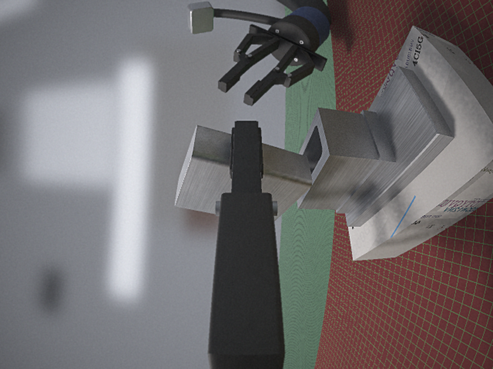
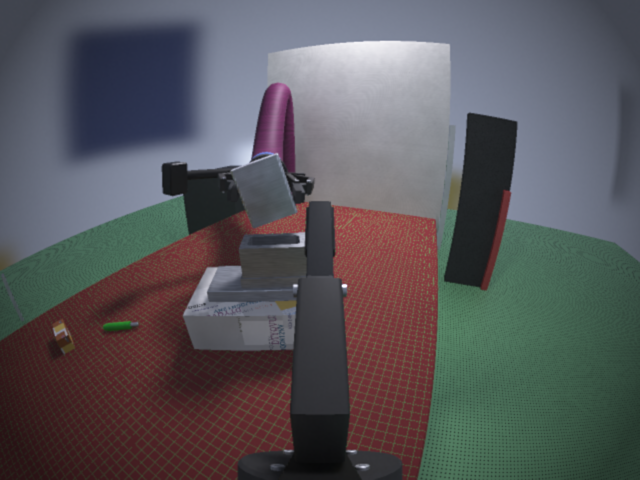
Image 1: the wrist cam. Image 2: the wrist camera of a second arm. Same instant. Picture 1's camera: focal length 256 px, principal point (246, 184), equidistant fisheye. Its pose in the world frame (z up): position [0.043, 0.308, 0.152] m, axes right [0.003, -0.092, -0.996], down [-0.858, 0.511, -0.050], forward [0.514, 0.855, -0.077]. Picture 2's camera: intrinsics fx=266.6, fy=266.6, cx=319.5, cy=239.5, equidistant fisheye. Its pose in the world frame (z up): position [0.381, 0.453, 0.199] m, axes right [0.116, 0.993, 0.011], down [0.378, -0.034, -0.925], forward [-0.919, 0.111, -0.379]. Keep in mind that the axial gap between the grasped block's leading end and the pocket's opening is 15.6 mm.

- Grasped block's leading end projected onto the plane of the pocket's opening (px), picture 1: (312, 193)

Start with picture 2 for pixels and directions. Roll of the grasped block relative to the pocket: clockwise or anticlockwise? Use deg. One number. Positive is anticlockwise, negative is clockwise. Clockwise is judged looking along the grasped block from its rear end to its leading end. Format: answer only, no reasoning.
5
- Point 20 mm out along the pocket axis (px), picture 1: (278, 160)
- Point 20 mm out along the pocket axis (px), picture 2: (272, 220)
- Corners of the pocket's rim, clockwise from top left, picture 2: (249, 236), (299, 235), (300, 243), (246, 245)
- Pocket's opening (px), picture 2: (273, 240)
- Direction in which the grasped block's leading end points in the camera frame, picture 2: [0.28, 0.87, 0.41]
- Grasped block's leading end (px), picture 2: (274, 217)
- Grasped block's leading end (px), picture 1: (287, 192)
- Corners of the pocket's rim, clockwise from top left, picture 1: (316, 122), (323, 152), (299, 196), (296, 169)

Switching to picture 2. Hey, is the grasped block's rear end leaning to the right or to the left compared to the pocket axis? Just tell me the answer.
Left

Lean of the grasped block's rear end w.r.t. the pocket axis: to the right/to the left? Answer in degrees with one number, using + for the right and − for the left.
-17
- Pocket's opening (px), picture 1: (307, 162)

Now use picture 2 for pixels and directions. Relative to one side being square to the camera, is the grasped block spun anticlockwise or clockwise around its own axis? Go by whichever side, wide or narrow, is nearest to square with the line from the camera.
Clockwise
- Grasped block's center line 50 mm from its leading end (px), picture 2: (258, 172)
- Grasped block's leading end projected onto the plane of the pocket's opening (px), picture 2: (275, 231)

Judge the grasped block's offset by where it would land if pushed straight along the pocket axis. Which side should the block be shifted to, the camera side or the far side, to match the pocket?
The camera side, 23 mm.

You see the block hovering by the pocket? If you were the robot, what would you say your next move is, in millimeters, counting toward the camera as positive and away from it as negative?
+23 mm

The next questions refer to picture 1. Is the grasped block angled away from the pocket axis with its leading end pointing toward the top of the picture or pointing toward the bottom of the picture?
Down

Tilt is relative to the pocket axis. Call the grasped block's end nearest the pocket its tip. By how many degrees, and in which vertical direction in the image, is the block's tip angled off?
10° down

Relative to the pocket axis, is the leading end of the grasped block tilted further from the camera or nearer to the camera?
Further

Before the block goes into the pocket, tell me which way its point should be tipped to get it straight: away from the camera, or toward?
Toward
